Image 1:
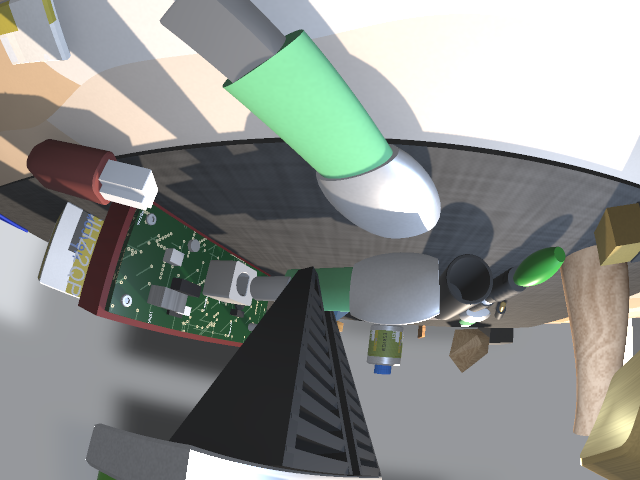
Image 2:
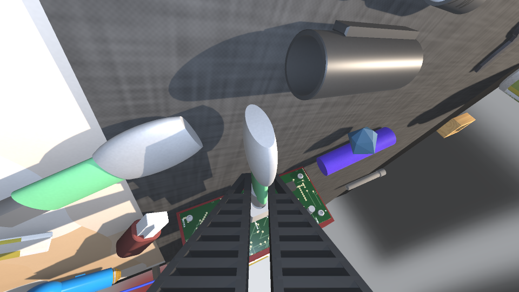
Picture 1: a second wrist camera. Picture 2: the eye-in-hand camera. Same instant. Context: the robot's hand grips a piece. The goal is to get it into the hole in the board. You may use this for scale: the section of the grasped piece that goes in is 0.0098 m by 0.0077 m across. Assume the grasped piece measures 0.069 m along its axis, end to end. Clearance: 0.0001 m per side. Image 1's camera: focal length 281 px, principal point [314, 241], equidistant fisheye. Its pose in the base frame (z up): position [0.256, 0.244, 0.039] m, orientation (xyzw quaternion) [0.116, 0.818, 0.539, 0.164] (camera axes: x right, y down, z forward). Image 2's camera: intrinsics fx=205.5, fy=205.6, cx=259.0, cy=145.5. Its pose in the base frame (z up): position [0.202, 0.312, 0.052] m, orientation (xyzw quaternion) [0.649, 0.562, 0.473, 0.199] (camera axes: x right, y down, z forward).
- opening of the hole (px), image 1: [243, 284]
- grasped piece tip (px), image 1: [256, 288]
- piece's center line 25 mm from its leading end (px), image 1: [312, 289]
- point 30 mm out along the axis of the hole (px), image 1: [308, 289]
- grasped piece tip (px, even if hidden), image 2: [259, 199]
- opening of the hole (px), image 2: [258, 200]
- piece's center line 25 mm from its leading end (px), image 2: [259, 182]
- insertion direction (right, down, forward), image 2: [-0.08, 0.54, 0.84]
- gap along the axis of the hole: 0.76 cm
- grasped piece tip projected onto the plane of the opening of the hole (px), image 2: [258, 203]
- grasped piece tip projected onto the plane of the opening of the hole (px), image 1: [242, 287]
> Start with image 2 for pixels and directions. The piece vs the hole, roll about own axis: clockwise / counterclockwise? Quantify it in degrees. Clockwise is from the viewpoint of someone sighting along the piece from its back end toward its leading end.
4° clockwise
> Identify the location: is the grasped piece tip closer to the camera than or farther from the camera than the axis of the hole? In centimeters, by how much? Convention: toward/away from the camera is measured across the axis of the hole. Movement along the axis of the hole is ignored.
0.16 cm closer
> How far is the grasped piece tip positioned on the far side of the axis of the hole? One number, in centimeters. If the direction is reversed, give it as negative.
-0.16
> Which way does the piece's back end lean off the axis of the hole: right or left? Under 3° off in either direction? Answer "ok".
left
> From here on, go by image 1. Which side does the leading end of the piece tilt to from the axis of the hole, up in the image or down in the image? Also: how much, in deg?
3° down
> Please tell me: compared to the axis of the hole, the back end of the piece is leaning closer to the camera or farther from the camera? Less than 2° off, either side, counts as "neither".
closer
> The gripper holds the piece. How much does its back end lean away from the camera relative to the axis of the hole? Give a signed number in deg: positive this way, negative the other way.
-3
